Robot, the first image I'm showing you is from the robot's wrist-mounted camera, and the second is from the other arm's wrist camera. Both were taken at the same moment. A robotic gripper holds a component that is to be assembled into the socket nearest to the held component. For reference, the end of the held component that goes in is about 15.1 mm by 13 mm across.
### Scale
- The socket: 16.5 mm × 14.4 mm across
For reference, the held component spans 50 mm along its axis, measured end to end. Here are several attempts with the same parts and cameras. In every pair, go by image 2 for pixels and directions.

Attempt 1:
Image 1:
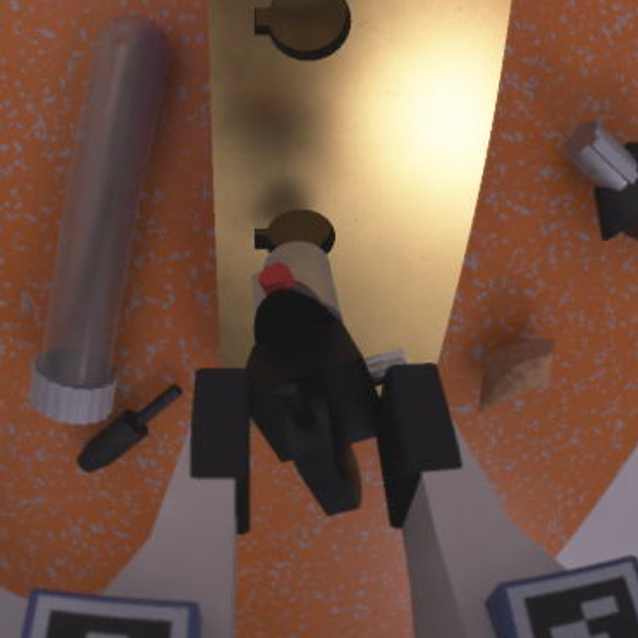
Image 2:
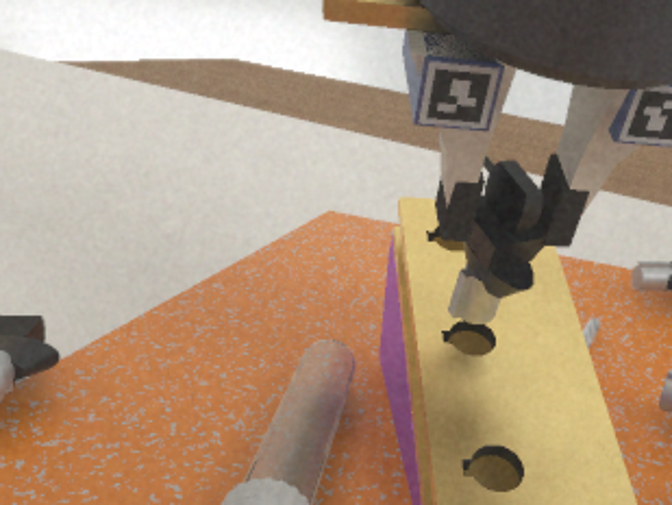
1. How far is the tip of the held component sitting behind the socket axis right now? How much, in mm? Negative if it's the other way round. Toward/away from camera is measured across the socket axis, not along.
1
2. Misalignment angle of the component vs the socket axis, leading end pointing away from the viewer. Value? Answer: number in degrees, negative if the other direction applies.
-1
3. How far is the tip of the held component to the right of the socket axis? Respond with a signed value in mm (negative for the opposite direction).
-2
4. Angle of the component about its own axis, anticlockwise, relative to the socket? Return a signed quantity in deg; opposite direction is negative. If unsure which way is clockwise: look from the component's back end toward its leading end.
21
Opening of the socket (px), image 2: [472, 337]

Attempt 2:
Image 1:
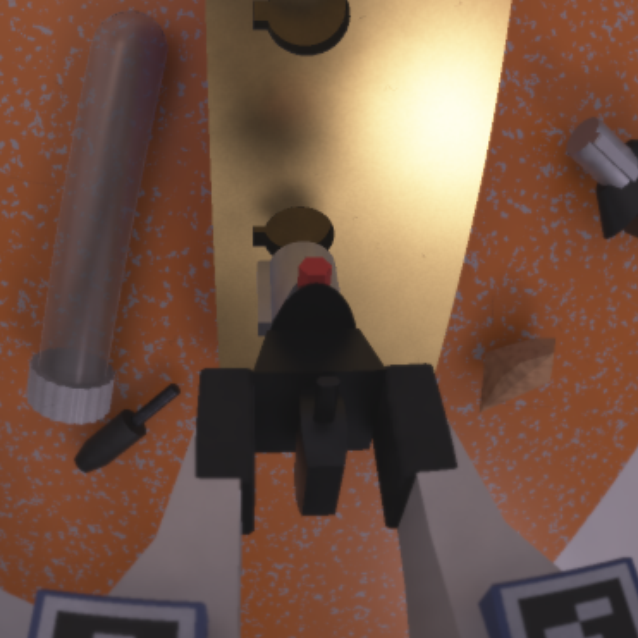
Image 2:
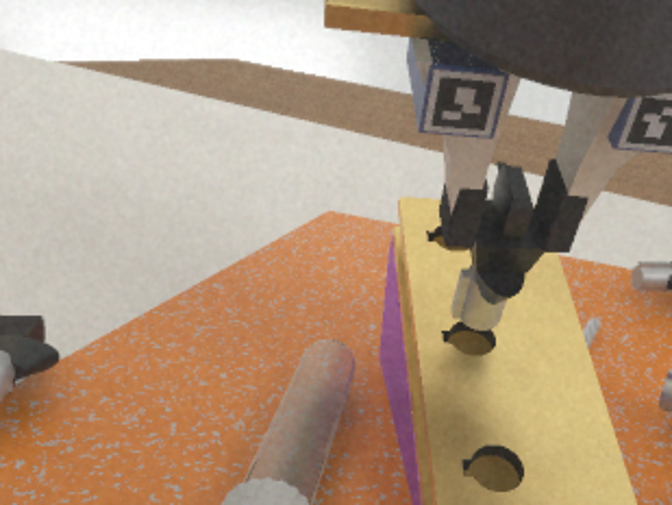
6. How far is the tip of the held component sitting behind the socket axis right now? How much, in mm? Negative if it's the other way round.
0
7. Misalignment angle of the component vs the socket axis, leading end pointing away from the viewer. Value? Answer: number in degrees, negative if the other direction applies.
0
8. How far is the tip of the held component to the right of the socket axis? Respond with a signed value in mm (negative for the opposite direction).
0
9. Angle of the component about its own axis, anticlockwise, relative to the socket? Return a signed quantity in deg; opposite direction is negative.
0
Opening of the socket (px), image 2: [472, 337]

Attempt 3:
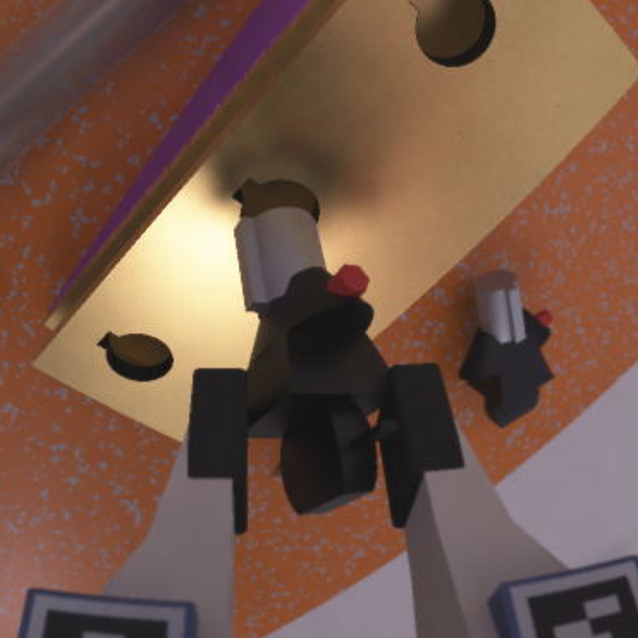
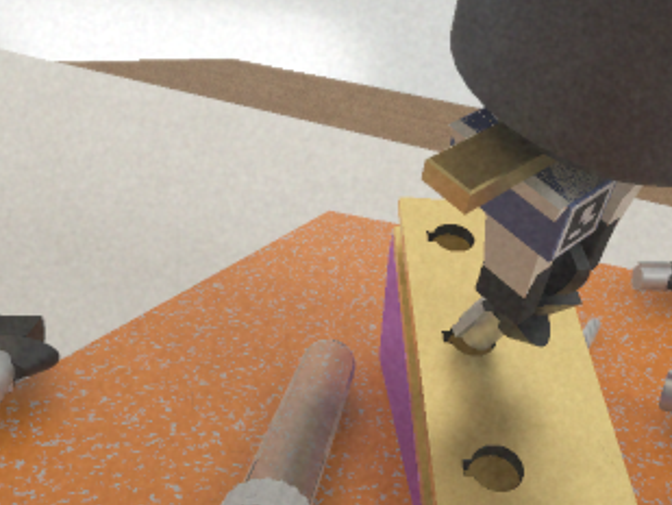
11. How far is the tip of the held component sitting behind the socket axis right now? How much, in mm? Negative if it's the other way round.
0
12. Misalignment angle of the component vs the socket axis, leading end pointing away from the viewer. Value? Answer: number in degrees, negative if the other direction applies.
7
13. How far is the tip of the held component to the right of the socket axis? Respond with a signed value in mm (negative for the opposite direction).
0
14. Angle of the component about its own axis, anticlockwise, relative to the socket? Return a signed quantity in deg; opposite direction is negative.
18
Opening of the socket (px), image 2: [472, 337]

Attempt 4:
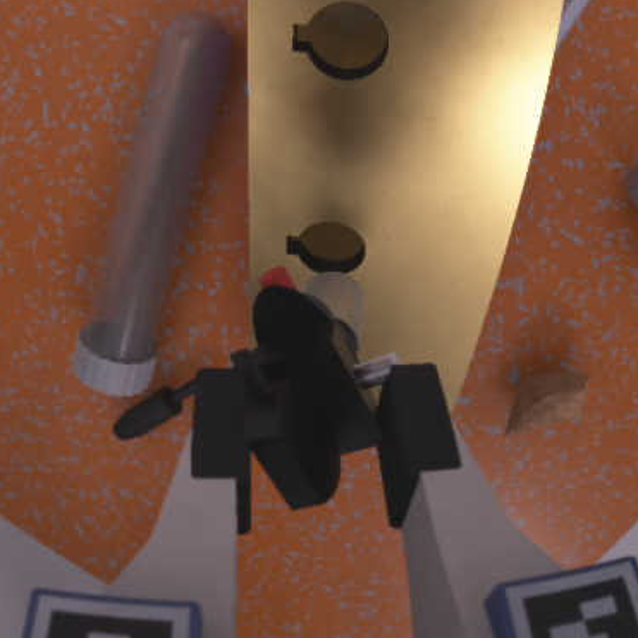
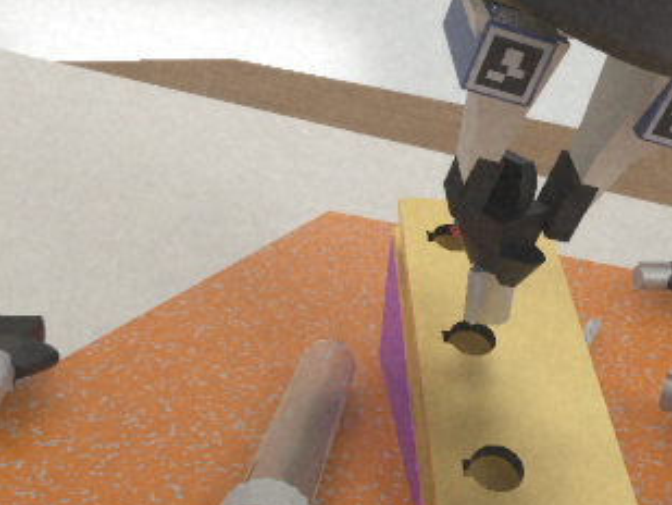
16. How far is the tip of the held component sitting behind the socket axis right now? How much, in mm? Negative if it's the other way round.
-1
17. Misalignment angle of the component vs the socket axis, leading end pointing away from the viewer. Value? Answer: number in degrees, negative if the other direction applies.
-13
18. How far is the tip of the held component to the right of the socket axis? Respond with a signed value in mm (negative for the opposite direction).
3
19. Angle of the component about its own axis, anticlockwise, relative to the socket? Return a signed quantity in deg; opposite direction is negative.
31
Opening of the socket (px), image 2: [472, 337]

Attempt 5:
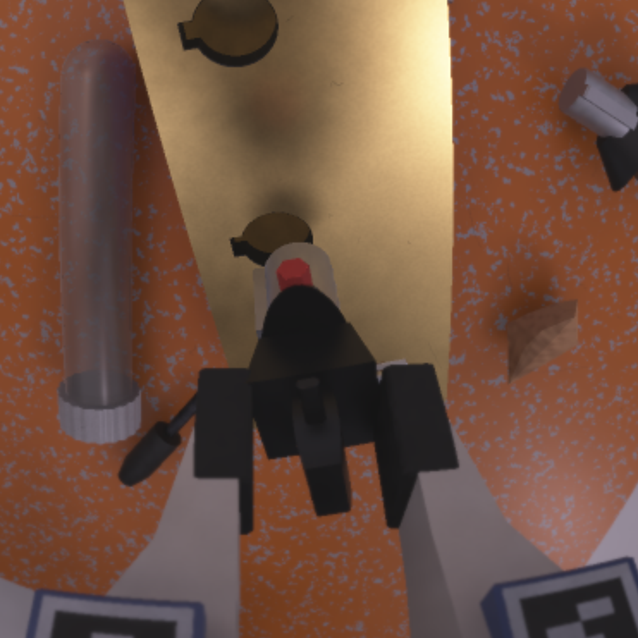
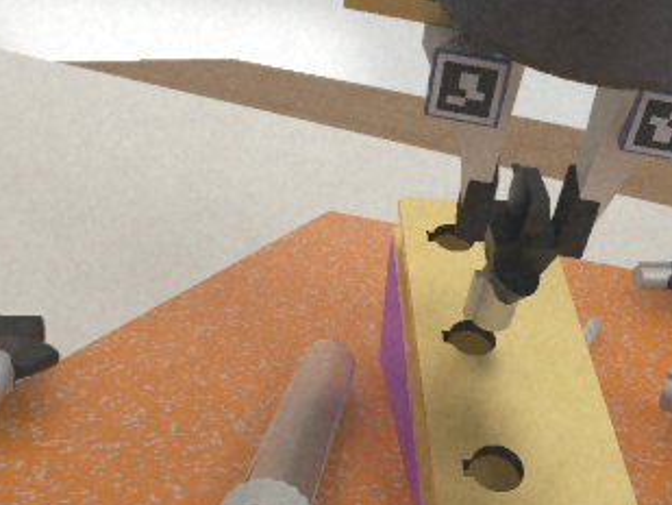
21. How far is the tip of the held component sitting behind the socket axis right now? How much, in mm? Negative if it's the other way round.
1
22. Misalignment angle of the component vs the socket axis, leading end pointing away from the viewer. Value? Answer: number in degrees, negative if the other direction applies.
-2
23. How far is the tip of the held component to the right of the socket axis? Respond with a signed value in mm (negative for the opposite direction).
3
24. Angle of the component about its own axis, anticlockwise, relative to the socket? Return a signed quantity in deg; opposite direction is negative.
1
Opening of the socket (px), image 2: [472, 337]

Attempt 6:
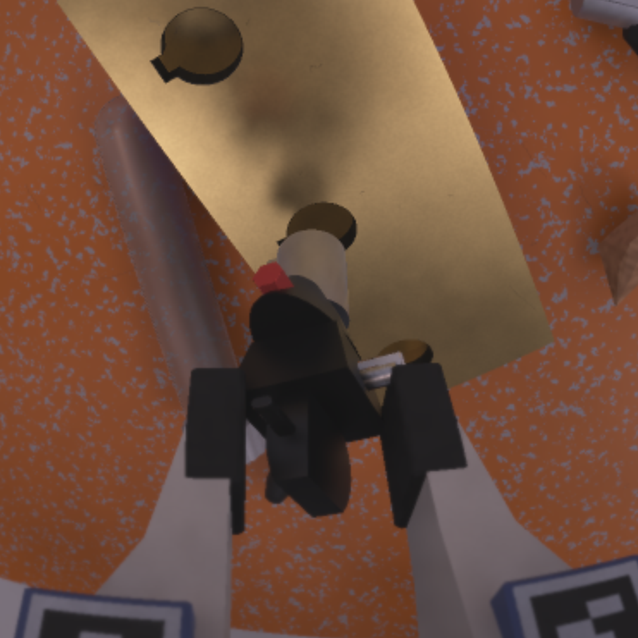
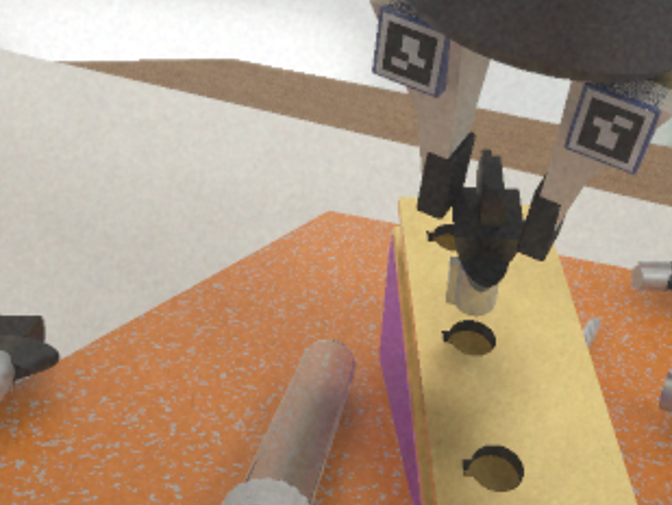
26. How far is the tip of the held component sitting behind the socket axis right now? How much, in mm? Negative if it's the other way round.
4
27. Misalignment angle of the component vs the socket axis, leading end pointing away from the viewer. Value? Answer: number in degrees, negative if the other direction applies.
5
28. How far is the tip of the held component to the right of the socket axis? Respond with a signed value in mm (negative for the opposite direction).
-3
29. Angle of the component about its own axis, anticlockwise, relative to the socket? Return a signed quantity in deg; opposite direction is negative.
-4
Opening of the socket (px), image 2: [472, 337]
